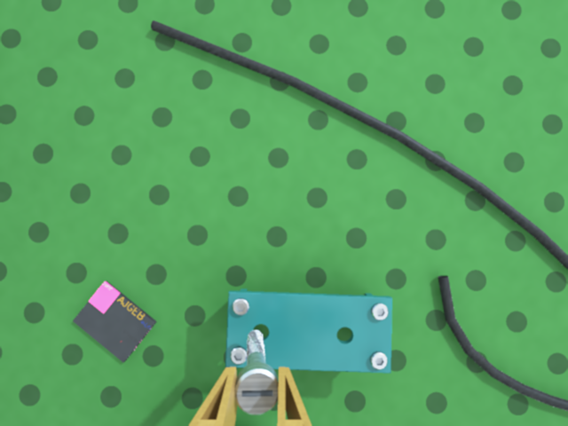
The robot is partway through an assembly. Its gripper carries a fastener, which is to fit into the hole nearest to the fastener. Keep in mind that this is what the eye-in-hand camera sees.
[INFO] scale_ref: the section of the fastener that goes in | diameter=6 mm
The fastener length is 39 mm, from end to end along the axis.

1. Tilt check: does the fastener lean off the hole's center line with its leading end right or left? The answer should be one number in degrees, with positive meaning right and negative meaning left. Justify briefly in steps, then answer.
Leading end at (255, 337)
30 mm back along its center line: (256, 375)
If it were straight, that would be at (244, 376)
The difference has a component of 11.3 px right
At about 3.55 px/mm, that's 11.3 / 3.55 = 3.2 mm
Its tail end leans asin(3.2 / 30) = 6° that way, so its leading end points left
Final answer: -6
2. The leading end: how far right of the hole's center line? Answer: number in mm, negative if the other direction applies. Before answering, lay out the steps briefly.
Leading end at (255, 337), hole at (260, 332)
Gap along the axis ≈ 8.7 mm
Pushed straight in, it lands at (257, 329)
Its miss has a component of 4.3 px left
Scale that way ≈ 2.44 px/mm
Offset = 4.3 / 2.44 = 1.8 mm
Final answer: -1.8
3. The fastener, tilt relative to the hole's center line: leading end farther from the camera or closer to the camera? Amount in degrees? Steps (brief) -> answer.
Leading end at (255, 337)
30 mm back along its center line: (256, 375)
If it were straight, that would be at (244, 376)
The difference has a component of 3.1 px closer to the camera
At about 3.63 px/mm, that's 3.1 / 3.63 = 0.9 mm
Its tail end leans asin(0.9 / 30) = 2° that way, so its leading end points farther from the camera
Final answer: 2° farther
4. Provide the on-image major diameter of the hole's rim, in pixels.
17
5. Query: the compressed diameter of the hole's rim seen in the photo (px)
17
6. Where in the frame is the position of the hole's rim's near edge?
(262, 324)
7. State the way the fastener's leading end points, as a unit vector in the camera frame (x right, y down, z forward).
[-0.11, 0.05, 0.99]
